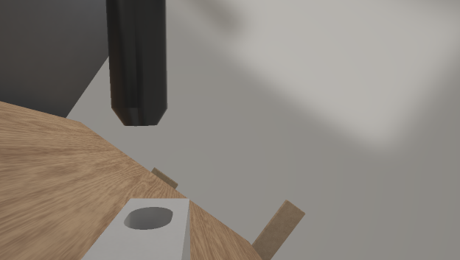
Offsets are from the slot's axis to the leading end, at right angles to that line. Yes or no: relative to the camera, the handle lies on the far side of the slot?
No
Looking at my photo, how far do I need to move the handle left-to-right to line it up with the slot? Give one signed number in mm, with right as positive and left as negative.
+1 mm
